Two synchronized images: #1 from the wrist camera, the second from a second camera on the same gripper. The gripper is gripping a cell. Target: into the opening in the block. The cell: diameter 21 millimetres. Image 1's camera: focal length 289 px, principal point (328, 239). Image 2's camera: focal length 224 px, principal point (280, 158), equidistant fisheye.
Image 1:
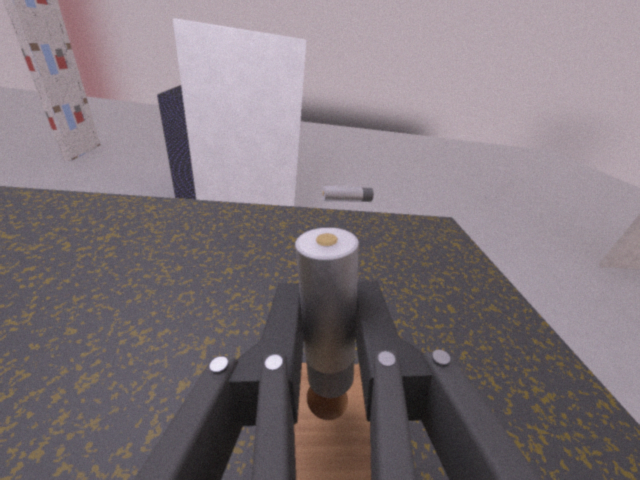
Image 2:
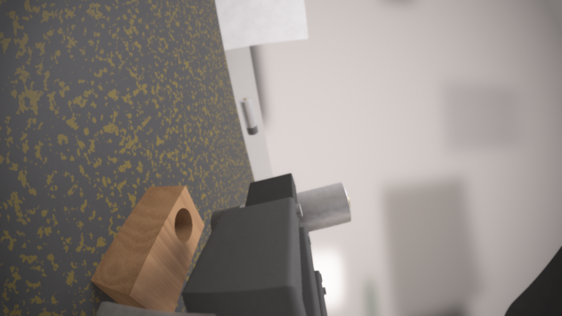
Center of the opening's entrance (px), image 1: (327, 397)
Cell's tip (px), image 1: (330, 375)
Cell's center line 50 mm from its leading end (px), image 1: (328, 288)
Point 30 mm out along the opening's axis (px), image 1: (335, 363)
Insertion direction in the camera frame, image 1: [-0.13, 0.82, 0.55]
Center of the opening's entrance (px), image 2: (184, 225)
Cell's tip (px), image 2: (219, 228)
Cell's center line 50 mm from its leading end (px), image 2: (308, 211)
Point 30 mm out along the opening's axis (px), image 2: (229, 226)
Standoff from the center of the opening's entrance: 25.6 mm
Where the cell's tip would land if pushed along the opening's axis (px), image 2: (180, 227)
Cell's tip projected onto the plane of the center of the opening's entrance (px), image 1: (323, 404)
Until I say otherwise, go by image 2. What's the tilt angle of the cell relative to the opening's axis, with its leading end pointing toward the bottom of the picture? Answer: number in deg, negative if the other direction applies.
9
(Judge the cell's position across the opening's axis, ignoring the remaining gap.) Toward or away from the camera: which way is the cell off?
Toward the camera
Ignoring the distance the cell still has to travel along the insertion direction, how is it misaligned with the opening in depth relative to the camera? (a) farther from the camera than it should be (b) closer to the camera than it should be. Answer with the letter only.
b
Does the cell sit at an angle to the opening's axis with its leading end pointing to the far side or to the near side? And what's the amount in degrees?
Far side, 3°
